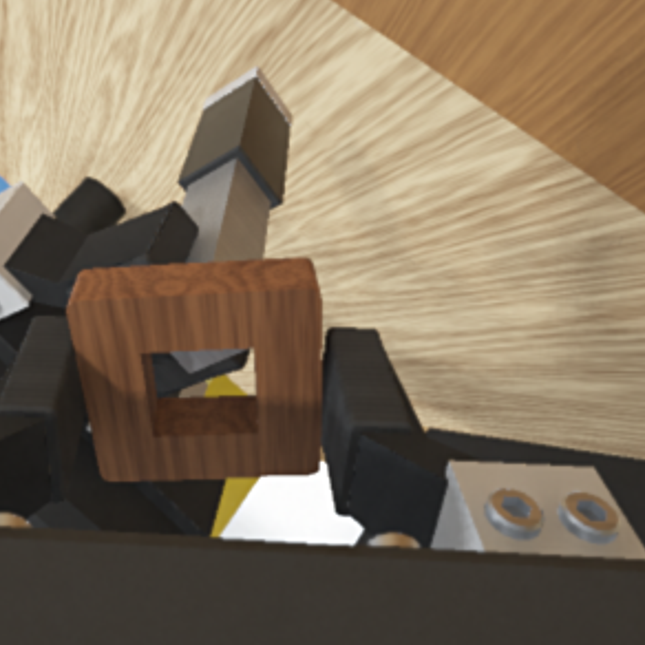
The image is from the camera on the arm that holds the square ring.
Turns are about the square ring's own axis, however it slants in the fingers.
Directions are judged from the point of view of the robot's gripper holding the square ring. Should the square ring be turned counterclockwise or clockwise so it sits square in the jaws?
clockwise

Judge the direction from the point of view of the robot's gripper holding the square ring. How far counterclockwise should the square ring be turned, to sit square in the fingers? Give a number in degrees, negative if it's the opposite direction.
-6
